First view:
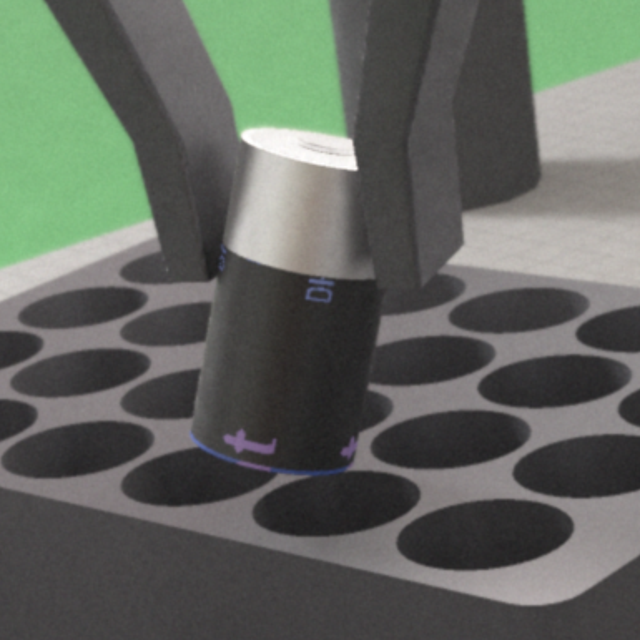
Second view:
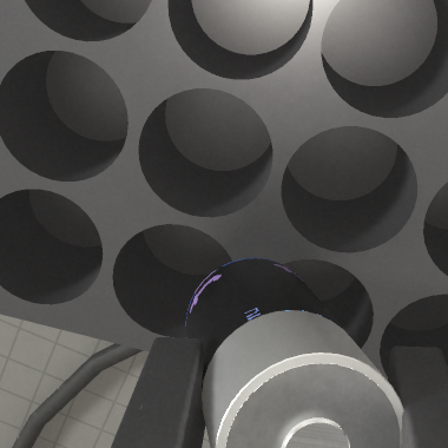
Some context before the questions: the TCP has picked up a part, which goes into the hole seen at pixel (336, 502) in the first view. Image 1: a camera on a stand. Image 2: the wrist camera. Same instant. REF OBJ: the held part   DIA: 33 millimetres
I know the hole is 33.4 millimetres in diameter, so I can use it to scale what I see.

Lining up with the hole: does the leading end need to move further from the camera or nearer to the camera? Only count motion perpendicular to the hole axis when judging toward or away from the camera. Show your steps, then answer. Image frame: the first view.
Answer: The first view: leading end at (272, 448), hole at (336, 502)
The second view: leading end at (251, 321), hole at (309, 316)
Let g be the gap along the axis, d the offset away from the first view's camera, and s the offset to the right in the first view
s ≈ -11.1 mm
In the first view it looks 12.3 mm out along the axis: 0.93 g + 0.37 d = 12.3
In the second view it looks 1.0 mm out along the axis: 0.51 g - 0.77 d - 0.39 s = 1.0
Solving: g = 9.1 mm, d = 10.4 mm
So: Nearer
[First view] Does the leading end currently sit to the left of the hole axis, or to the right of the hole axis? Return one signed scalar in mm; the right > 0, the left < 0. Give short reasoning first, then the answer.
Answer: Leading end at (272, 448), hole at (336, 502)
Gap along the axis ≈ 9.1 mm
Pushed straight in, it lands at (278, 491)
Its miss has a component of 56.1 px to the left
Scale that way ≈ 5.06 px/mm
Offset = 56.1 / 5.06 = 11.1 mm
So: -11.1
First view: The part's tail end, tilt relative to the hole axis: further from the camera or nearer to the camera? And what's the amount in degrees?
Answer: 3° further
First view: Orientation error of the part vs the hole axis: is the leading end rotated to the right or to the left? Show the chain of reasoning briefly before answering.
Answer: Leading end at (272, 448)
50 mm back along its center line: (316, 204)
If it were straight, that would be at (238, 206)
The difference has a component of 77.5 px to the right
At about 5.2 px/mm, that's 77.5 / 5.2 = 14.9 mm
Its tail end leans asin(14.9 / 50) = 17° that way, so its leading end points to the left
So: Left
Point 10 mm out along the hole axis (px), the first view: (330, 455)
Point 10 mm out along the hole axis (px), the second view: (310, 337)
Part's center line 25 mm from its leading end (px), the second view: (271, 361)
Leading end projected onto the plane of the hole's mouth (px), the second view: (253, 302)
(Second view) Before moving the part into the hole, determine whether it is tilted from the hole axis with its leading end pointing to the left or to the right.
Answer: Left
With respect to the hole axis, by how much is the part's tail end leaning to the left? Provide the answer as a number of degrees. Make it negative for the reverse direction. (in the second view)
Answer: -13
